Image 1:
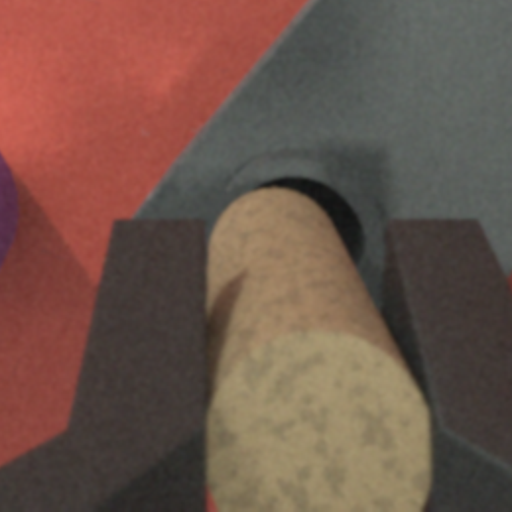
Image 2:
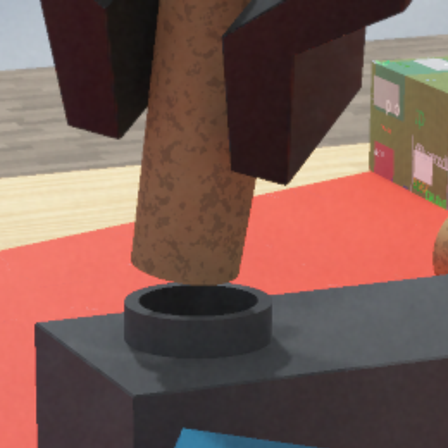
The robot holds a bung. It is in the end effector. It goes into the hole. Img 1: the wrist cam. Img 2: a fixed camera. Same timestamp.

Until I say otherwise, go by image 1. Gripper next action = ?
Swing the bung's rear end 9° to the left, pivoting on its leading end. Shift the bung 2.4 mm to the right. Then guide it straight in.
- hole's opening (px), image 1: (296, 247)
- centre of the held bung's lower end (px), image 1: (274, 256)
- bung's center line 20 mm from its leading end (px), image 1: (289, 320)
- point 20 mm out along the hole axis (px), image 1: (284, 306)
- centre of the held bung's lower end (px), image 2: (184, 265)
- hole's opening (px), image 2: (198, 300)
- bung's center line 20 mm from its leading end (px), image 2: (204, 132)
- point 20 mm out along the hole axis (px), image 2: (198, 164)
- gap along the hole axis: 4.8 mm
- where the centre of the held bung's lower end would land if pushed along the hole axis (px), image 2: (184, 297)
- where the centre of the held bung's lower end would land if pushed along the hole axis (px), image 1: (277, 243)
